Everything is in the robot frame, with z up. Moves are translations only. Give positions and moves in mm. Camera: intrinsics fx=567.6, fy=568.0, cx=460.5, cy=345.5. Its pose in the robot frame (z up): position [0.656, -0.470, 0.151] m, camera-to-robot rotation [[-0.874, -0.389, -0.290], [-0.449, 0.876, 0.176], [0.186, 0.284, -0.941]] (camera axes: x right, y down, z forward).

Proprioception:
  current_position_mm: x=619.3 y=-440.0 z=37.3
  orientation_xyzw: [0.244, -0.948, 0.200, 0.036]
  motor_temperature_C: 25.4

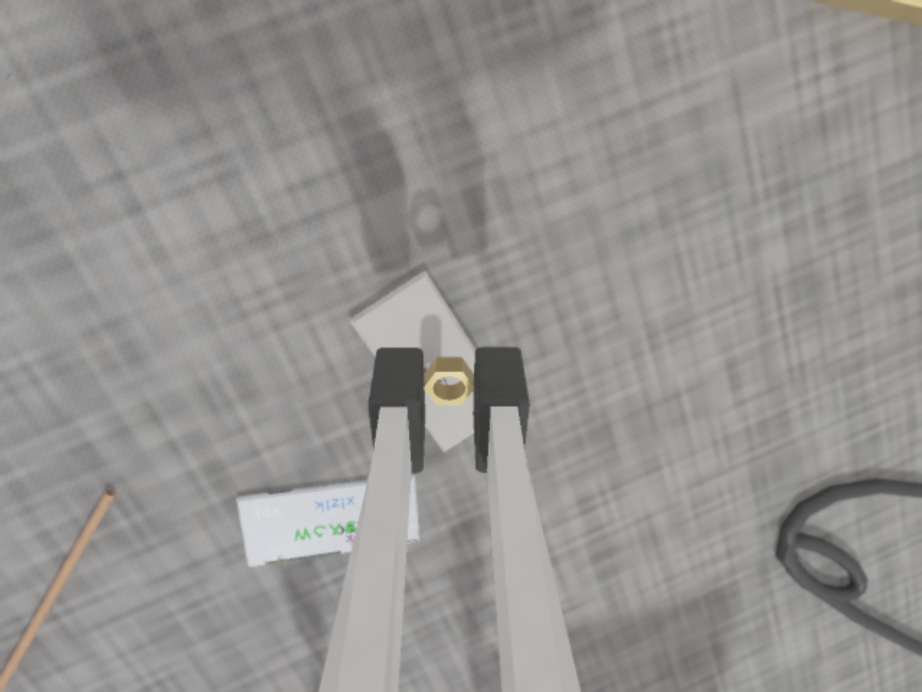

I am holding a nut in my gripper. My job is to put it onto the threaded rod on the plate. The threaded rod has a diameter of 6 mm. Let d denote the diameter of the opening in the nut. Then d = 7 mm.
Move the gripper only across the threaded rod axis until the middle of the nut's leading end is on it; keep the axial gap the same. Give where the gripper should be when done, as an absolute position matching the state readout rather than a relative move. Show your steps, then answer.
Now at x=619.3 y=-440.0 z=37.3
Move by x=-4.5 y=9.2 z=0.0
x: 619.3 - 4.5 = 614.8
y: -440.0 + 9.2 = -430.8
z: 37.3 + 0.0 = 37.3
So: x=614.8 y=-430.8 z=37.3
